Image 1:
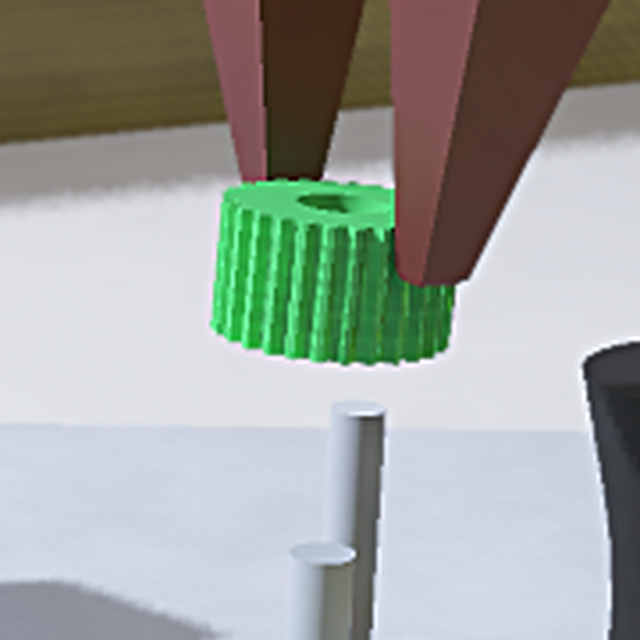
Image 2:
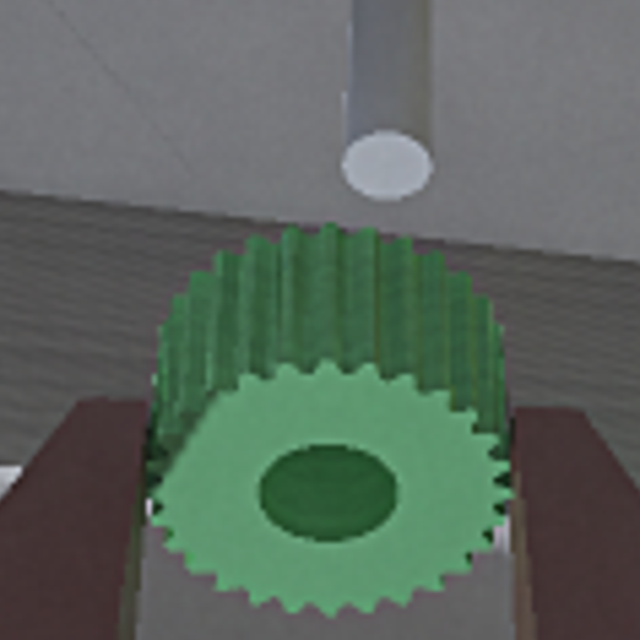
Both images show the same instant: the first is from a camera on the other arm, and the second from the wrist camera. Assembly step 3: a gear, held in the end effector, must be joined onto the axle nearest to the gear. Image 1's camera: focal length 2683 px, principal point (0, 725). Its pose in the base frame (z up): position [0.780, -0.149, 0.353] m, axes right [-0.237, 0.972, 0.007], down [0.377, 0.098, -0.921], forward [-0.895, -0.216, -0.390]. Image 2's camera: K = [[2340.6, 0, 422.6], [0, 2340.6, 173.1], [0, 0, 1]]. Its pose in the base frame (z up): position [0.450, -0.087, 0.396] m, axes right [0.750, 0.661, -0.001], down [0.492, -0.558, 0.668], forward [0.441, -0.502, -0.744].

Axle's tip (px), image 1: (322, 553)
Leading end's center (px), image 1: (329, 334)
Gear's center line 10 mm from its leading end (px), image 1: (339, 233)
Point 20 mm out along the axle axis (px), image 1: (333, 358)
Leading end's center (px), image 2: (331, 354)
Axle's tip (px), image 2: (386, 166)
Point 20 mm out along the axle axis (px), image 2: (383, 358)
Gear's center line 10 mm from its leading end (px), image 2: (329, 460)
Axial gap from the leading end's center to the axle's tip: 21.3 mm
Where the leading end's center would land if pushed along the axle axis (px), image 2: (340, 148)
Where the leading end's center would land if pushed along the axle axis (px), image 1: (317, 540)
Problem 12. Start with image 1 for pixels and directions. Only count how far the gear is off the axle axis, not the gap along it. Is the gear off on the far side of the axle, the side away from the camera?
Yes
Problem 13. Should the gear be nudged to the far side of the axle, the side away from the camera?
No
